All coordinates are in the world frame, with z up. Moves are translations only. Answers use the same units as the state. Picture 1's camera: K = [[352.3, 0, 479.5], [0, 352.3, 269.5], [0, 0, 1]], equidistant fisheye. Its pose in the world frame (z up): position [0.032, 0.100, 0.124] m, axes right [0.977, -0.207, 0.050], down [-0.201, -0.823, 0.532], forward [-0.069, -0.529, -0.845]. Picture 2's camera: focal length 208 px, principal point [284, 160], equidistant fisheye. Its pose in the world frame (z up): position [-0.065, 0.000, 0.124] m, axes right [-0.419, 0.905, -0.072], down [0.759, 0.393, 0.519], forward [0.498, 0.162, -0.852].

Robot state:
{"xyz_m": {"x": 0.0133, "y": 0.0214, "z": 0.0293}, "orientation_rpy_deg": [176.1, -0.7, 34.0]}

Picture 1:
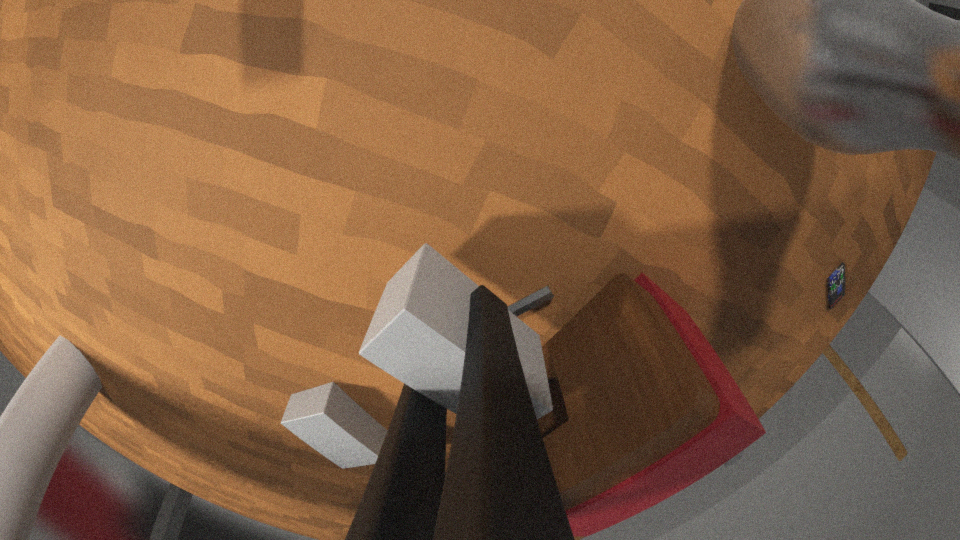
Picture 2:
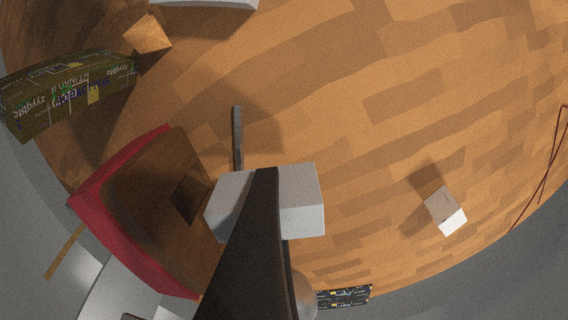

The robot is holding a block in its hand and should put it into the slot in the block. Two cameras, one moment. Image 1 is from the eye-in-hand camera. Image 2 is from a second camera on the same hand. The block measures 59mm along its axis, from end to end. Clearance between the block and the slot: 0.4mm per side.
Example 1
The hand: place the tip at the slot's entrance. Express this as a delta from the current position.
{"x": 0.0059, "y": -0.0197, "z": -0.0070}
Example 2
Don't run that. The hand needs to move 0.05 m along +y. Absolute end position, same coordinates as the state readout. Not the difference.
{"x": 0.0133, "y": 0.0714, "z": 0.0293}
